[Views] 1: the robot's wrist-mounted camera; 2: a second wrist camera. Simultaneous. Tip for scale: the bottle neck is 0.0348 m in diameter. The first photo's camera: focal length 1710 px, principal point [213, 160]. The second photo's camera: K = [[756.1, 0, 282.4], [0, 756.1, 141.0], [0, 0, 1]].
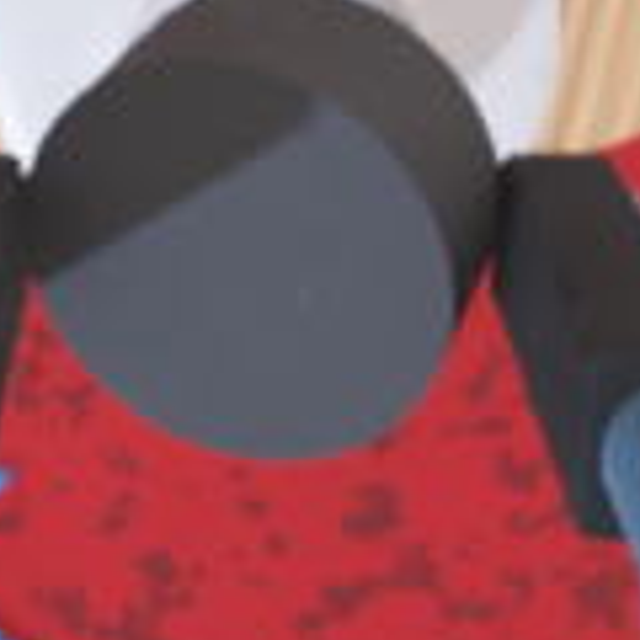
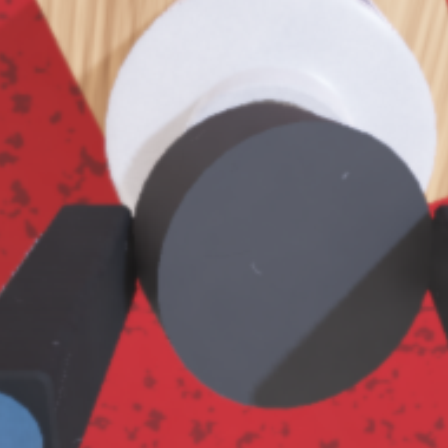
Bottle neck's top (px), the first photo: [275, 94]
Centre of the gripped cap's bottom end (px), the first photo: [297, 174]
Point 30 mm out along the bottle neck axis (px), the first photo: [286, 199]
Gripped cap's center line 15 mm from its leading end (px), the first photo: [241, 251]
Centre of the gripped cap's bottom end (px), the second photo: [259, 229]
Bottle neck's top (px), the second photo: [269, 174]
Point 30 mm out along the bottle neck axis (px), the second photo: [266, 247]
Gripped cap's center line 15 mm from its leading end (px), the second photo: [296, 261]
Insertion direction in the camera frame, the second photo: [0.00, -0.31, 0.95]
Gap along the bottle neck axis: 23.9 mm
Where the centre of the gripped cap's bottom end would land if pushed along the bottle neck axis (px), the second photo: [262, 174]
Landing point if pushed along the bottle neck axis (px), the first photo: [287, 93]
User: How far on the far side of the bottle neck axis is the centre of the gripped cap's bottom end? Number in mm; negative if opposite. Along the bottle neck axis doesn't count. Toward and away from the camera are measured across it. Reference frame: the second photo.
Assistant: 0.1
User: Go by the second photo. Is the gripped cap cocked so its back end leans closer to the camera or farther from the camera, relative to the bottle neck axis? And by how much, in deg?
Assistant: Closer, 9°
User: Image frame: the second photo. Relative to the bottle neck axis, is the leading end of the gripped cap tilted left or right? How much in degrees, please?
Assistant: Left, 21°
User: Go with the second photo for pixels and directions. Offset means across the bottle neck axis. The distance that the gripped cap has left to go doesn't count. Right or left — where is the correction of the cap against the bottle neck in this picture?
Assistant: Right
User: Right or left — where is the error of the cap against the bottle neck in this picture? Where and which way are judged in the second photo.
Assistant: Left
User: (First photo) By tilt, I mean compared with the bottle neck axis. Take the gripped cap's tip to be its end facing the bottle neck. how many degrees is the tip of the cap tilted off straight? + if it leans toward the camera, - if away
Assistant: +5°
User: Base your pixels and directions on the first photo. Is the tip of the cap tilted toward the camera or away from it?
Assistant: toward
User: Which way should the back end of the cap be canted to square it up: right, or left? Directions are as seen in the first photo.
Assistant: It should be canted right.
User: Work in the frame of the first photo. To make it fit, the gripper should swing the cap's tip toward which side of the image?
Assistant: Left
